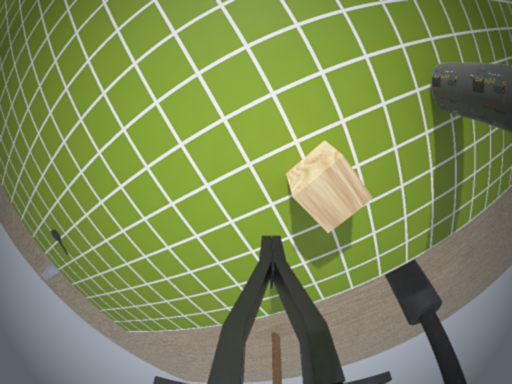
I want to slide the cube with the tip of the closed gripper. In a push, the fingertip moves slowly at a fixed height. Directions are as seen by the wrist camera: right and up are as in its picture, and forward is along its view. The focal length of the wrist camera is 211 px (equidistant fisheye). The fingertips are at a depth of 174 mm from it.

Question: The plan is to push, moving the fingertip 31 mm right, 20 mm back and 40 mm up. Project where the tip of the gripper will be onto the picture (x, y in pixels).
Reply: (313, 199)

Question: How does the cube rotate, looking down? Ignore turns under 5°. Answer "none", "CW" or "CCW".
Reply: CW
